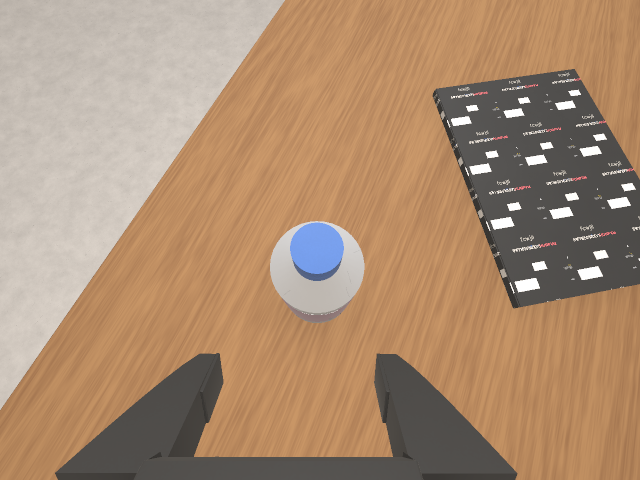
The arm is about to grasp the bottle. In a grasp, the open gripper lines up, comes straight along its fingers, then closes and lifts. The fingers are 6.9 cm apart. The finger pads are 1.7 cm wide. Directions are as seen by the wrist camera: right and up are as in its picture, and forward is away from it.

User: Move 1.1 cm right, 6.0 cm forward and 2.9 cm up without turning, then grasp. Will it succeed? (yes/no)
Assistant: yes

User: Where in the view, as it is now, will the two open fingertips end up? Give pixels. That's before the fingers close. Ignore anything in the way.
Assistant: (268, 284) and (375, 285)

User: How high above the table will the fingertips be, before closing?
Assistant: 7.6 cm

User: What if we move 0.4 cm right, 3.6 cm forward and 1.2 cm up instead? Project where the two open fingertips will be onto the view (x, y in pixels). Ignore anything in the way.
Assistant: (249, 320) and (371, 321)

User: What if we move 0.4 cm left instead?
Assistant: (212, 367) and (366, 368)

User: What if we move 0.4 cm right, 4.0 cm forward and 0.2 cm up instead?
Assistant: (251, 336) and (370, 336)

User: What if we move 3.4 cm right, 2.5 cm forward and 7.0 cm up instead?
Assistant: (300, 215) and (430, 216)
